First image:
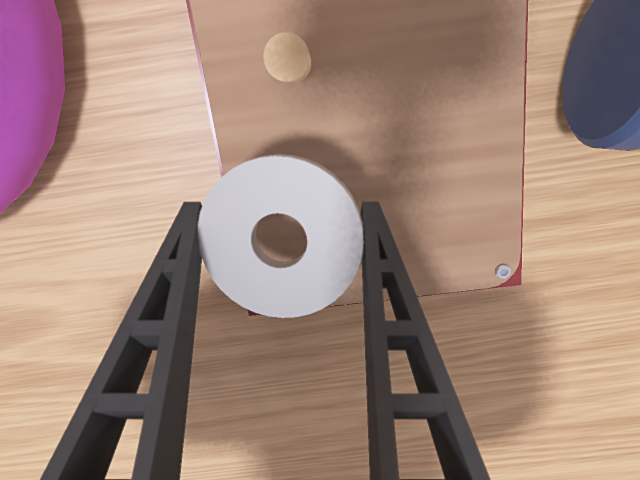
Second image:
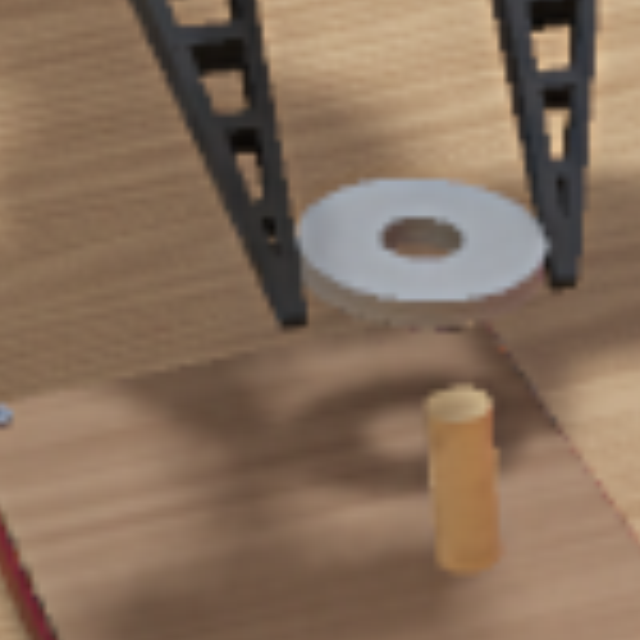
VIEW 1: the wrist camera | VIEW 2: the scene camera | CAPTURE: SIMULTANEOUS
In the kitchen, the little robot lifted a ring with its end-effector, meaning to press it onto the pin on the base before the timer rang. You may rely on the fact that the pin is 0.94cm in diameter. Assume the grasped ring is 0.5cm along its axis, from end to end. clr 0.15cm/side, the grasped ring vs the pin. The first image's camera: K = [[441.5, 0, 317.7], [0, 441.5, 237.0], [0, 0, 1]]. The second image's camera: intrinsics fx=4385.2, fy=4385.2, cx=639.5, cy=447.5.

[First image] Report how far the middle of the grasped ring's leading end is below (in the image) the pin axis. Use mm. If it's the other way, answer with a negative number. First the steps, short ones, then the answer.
Leading end at (282, 235), pin at (286, 57)
Gap along the axis ≈ 2.3 mm
Pushed straight on, it lands at (283, 232)
Its miss has a component of 174.3 px down in the image
Scale that way ≈ 4.63 px/mm
Offset = 174.3 / 4.63 = 37.6 mm
Final answer: +37.6
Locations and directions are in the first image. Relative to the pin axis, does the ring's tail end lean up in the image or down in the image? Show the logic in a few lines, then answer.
Leading end at (282, 235)
10 mm back along its center line: (274, 248)
If it were straight, that would be at (279, 250)
The difference has a component of 2.4 px up in the image
At about 4.56 px/mm, that's 2.4 / 4.56 = 0.5 mm
Its tail end leans asin(0.5 / 10) = 3° that way, so its leading end points down in the image
Final answer: Up
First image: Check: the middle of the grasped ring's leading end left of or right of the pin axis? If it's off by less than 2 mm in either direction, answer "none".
none
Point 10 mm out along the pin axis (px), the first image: (282, 53)
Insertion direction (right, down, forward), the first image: [0.00, -0.32, 0.95]
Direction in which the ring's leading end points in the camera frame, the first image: [0.11, -0.27, 0.96]
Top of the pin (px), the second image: (457, 404)
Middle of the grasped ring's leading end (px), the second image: (420, 266)
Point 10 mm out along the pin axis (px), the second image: (452, 342)
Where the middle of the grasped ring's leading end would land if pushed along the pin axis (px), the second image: (421, 279)
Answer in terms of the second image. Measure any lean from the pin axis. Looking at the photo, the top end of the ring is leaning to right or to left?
right
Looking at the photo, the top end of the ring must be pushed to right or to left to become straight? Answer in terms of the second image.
left
